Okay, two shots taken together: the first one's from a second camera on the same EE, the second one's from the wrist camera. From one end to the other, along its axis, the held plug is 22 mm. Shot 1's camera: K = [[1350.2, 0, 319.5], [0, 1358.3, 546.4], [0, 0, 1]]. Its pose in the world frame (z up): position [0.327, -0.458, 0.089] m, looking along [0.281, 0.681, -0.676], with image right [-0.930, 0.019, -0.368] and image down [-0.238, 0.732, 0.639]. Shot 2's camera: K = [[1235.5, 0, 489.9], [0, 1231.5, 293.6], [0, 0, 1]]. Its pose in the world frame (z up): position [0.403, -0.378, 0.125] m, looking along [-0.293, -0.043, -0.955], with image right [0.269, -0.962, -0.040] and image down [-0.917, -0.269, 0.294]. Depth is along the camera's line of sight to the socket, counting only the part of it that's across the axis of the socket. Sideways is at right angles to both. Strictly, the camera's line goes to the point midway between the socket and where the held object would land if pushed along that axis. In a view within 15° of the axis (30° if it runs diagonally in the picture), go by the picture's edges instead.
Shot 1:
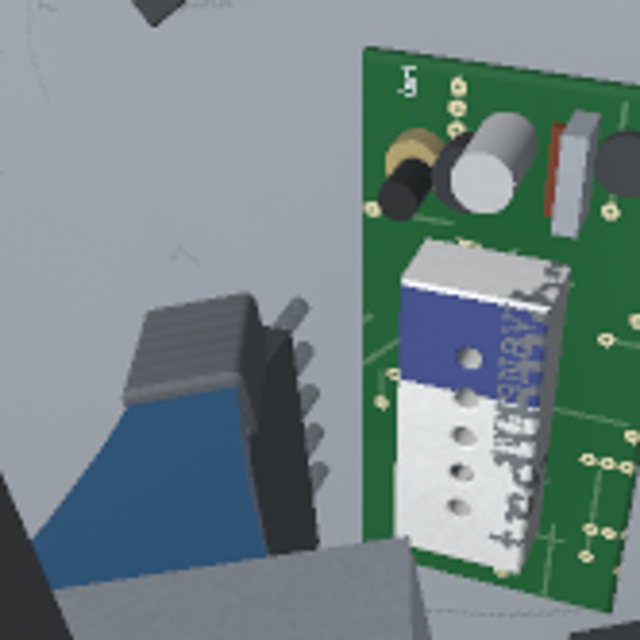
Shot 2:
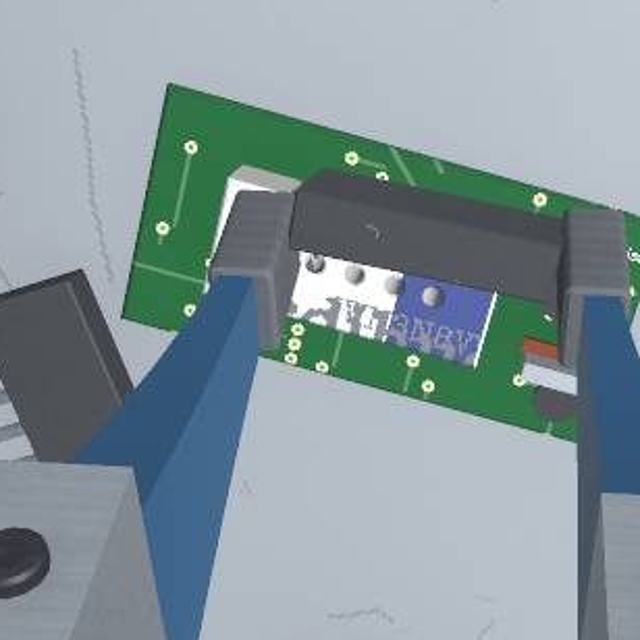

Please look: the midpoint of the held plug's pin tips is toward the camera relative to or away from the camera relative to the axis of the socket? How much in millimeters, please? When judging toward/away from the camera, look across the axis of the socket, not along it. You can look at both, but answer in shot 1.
3 mm toward
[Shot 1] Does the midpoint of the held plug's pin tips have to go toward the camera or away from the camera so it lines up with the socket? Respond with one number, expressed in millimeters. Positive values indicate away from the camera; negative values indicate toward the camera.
3
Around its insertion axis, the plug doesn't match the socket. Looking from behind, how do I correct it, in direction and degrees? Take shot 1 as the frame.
Clockwise by 4°
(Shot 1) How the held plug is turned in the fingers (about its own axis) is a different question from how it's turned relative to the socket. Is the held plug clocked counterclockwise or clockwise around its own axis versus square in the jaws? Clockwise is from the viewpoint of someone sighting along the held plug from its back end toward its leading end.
Clockwise
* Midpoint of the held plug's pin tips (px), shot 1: (311,391)
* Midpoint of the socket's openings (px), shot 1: (463,438)
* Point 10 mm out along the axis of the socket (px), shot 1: (434,496)
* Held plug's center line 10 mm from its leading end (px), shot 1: (269,451)
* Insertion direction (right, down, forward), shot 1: [0.37, -0.64, 0.68]
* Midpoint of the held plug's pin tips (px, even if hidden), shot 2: (445,206)
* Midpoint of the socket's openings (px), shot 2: (353,275)
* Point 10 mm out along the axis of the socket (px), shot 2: (341,299)
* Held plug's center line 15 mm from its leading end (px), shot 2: (431,232)
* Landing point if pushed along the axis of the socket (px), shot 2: (451,189)
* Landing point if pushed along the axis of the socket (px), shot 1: (342,343)
